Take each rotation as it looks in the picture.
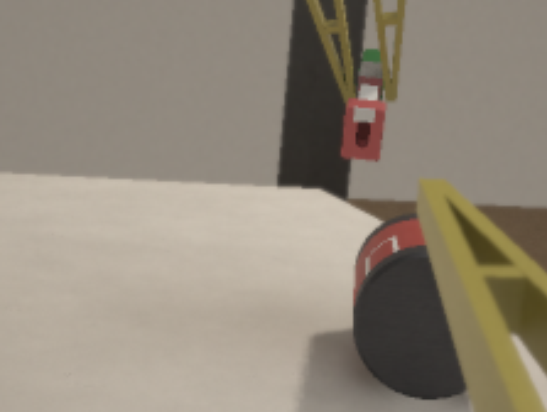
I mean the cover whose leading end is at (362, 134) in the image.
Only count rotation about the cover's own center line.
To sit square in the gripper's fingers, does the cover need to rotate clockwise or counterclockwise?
counterclockwise
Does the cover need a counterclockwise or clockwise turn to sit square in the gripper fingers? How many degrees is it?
13.4° counterclockwise
